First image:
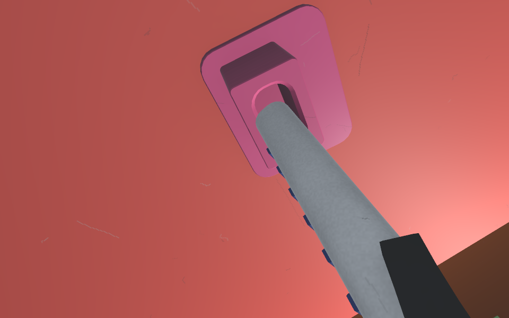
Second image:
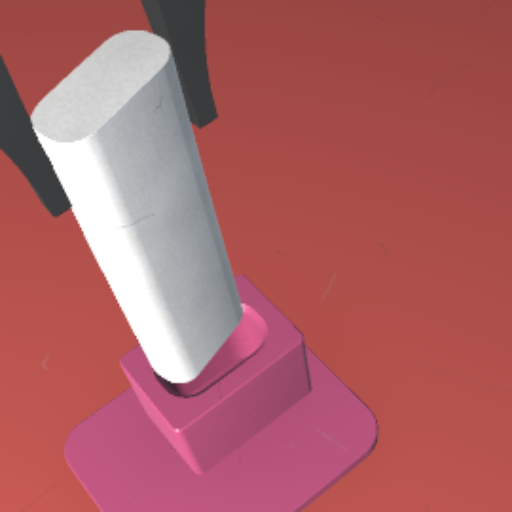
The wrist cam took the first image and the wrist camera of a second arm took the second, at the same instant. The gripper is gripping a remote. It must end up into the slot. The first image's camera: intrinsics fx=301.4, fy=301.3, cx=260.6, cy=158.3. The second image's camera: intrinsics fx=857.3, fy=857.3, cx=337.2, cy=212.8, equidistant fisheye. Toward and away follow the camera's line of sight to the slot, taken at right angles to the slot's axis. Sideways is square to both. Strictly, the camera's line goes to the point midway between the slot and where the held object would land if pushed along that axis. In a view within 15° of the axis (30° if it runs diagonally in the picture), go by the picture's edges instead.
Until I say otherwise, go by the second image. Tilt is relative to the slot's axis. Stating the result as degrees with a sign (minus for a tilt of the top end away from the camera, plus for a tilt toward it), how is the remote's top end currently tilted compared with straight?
+2°
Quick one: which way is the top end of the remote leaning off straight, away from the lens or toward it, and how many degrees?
Toward the lens, 2°
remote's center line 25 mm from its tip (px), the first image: [308, 164]
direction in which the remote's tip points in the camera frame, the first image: [-0.26, -0.53, 0.80]
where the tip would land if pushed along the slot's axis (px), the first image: [280, 123]
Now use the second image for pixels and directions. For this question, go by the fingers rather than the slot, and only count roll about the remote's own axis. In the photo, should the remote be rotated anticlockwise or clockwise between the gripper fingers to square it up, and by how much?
It should be rotated 17° clockwise between the fingers.
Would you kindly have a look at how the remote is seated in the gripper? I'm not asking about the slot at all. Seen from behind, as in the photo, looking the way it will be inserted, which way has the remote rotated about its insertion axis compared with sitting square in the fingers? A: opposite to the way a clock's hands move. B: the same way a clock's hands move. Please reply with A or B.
A
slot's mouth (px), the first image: [281, 119]
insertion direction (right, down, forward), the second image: [0.04, 0.62, 0.78]
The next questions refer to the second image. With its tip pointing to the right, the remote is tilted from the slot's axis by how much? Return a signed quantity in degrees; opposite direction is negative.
1
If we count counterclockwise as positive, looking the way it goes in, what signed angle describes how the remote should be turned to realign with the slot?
-16°
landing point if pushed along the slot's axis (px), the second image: [202, 349]
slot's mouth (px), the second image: [210, 349]
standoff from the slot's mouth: 8.0 mm
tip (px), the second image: [197, 335]
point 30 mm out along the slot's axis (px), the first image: [305, 153]
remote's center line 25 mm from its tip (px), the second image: [178, 287]
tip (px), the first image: [285, 131]
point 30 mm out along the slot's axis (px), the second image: [190, 290]
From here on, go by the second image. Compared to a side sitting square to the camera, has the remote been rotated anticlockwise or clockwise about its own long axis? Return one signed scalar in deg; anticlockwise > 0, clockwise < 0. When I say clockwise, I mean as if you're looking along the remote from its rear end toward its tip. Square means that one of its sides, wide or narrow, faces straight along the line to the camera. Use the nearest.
33
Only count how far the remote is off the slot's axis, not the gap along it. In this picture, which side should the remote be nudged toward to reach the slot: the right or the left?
It should be nudged toward the right.
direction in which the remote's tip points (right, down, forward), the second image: [0.05, 0.59, 0.80]
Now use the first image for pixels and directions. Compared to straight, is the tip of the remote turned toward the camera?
Yes
